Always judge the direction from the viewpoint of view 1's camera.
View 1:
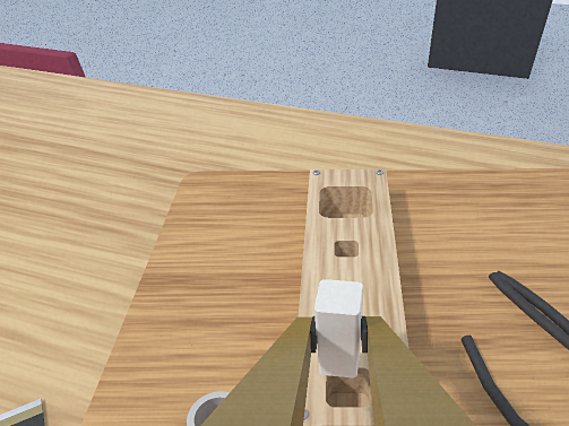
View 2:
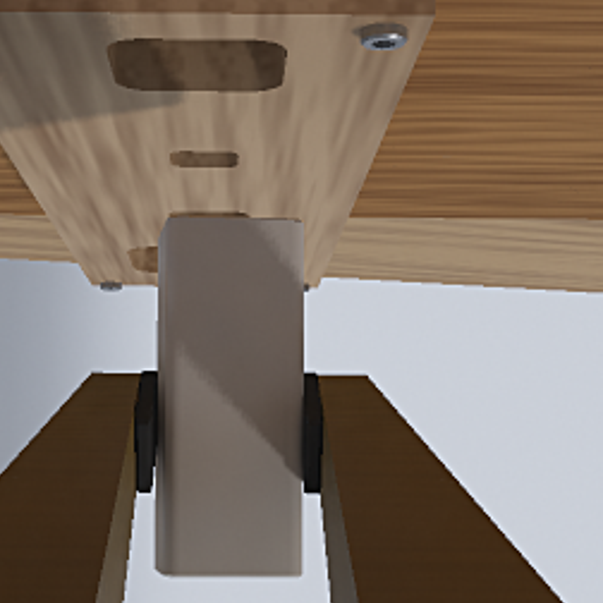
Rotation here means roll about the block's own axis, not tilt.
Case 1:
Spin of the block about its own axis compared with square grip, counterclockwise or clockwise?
clockwise
